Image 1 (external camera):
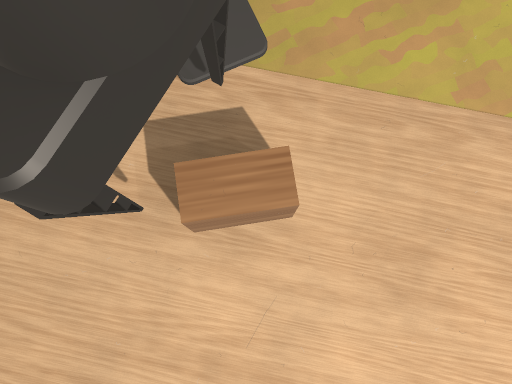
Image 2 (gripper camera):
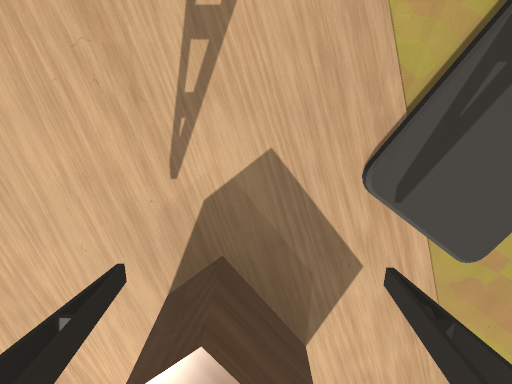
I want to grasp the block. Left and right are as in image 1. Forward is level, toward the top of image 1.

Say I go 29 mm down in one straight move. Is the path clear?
Yes
